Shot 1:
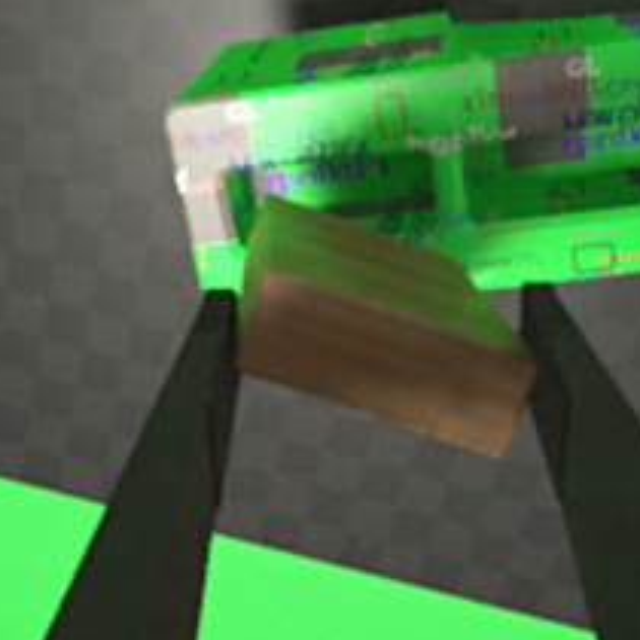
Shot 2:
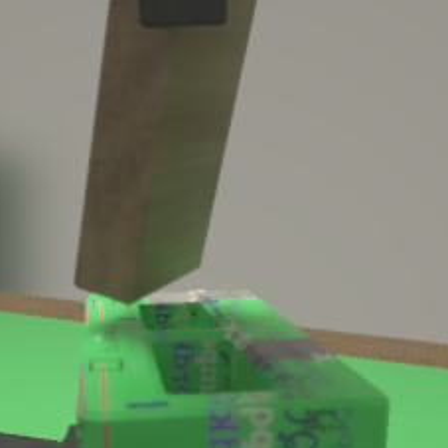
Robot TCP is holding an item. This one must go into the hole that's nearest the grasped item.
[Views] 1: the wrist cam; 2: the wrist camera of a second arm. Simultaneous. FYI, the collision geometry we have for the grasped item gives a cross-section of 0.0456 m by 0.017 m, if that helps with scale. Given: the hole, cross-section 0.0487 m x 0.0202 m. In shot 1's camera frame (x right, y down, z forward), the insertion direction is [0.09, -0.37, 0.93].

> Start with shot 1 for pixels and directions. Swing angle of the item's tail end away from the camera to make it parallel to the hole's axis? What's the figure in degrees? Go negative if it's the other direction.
15
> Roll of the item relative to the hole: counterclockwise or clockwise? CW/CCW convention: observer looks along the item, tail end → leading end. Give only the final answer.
clockwise
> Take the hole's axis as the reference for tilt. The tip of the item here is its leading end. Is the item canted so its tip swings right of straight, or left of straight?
Left
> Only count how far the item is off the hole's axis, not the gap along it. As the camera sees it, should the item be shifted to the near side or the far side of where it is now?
the near side
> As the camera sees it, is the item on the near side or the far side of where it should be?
the far side
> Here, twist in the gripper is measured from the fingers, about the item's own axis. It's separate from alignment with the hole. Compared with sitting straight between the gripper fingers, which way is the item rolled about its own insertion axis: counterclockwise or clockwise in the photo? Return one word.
clockwise
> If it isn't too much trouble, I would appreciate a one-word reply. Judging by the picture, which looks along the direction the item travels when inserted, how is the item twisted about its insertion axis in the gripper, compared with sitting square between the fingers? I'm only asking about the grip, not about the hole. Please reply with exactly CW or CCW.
CW
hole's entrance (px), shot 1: [330, 204]
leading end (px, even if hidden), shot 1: [349, 259]
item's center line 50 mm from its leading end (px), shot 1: [370, 316]
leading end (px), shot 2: [141, 277]
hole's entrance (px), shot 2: [176, 310]
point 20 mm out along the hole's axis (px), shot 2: [175, 239]
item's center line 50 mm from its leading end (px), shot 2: [175, 82]
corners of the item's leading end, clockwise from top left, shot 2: [75, 287], [151, 254], [197, 268], [128, 306]
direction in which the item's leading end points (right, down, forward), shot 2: [-0.19, 0.87, 0.46]
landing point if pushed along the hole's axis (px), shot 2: [142, 313]
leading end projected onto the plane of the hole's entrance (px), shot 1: [353, 241]
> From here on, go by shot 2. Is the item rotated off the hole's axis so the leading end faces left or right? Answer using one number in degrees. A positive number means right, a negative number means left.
-11
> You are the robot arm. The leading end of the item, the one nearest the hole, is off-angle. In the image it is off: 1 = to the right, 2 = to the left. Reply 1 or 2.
2
